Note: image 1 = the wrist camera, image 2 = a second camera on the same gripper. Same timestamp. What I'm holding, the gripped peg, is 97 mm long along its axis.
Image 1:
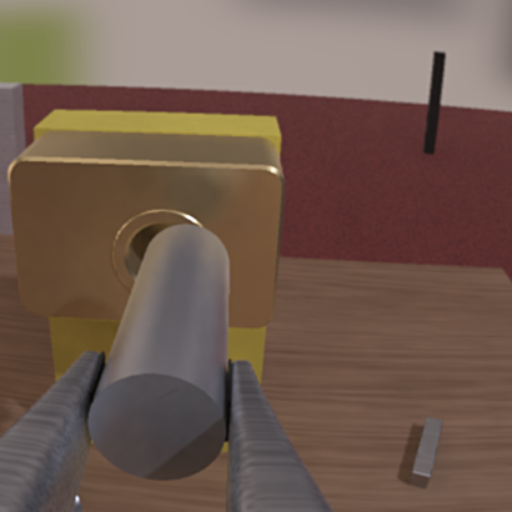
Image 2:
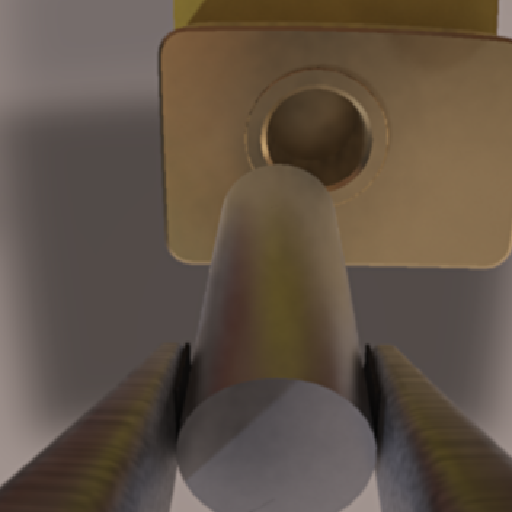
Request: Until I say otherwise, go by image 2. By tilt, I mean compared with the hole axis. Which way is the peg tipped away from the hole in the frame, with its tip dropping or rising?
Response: rising

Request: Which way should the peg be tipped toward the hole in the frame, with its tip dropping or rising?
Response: dropping

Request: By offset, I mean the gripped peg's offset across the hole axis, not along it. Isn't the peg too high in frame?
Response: No

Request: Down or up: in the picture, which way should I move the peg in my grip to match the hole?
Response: up

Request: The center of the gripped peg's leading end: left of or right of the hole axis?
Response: left

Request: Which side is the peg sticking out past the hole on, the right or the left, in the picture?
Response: left

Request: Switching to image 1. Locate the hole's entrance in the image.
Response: (163, 258)

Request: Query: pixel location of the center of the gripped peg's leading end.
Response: (186, 264)

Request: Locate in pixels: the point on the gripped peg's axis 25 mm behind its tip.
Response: (181, 294)

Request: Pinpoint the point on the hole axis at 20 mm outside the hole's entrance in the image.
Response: (158, 281)

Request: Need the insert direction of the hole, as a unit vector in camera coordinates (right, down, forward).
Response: [0.06, -0.34, 0.94]

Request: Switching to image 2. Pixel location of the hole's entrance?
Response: (317, 139)

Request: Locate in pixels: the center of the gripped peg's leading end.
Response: (278, 218)

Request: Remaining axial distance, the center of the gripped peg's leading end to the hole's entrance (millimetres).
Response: 33 mm

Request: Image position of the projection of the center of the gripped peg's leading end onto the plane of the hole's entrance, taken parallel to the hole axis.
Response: (278, 186)

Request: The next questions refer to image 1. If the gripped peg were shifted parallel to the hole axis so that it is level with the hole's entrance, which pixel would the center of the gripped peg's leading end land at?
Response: (192, 226)
